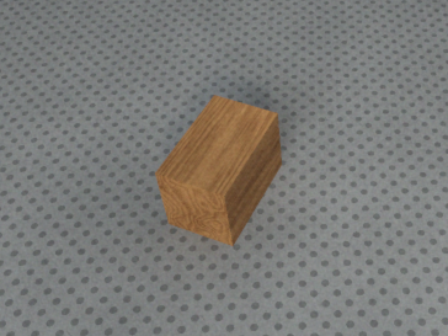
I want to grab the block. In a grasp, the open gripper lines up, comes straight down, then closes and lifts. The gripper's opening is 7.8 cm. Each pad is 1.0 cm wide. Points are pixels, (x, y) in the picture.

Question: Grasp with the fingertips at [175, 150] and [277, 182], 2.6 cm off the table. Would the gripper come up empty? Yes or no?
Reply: No
